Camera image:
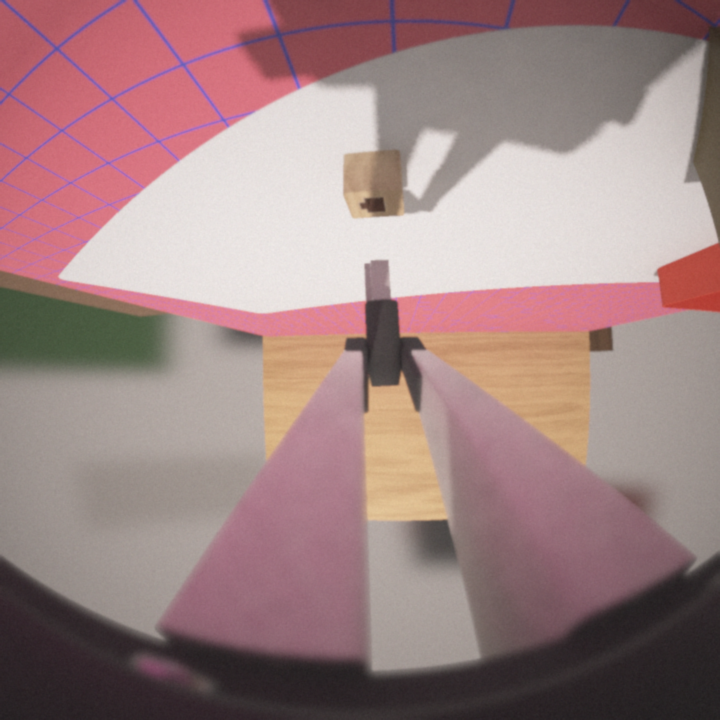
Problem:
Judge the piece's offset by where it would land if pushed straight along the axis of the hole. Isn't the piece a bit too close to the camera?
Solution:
No
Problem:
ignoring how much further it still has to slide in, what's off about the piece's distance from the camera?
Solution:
it's too far
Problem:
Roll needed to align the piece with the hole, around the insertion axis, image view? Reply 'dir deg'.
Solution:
ccw 8
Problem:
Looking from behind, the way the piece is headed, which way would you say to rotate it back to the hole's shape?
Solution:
Counterclockwise.
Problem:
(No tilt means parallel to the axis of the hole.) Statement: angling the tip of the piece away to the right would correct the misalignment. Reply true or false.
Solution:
true
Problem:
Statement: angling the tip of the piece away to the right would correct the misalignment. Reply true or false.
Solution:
true
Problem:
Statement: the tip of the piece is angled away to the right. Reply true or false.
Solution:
false
